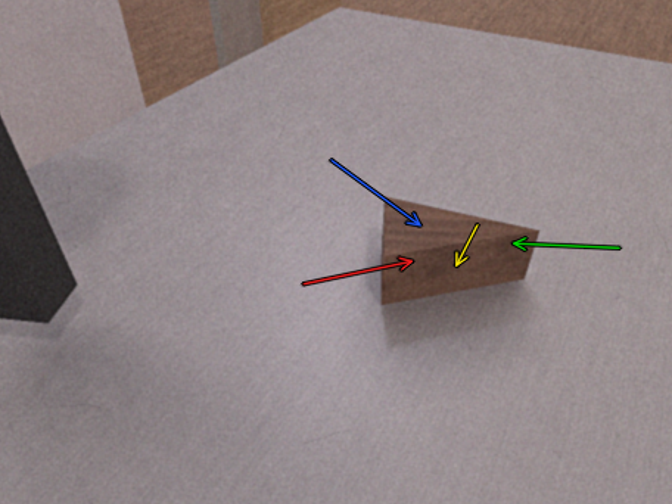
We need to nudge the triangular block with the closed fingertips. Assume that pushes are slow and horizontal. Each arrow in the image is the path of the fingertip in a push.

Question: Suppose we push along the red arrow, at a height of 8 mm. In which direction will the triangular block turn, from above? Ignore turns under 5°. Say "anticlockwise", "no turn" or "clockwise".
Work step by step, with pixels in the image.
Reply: The push goes from (303, 284) to (411, 261).
In the image, it goes mostly right.
The center of mass is at (432, 251). Projected to the push's height, it's at (431, 259).
The push's line passes through the center of mass.
Pushing right, through the center of mass, slides it with almost no turn.
Answer: no turn
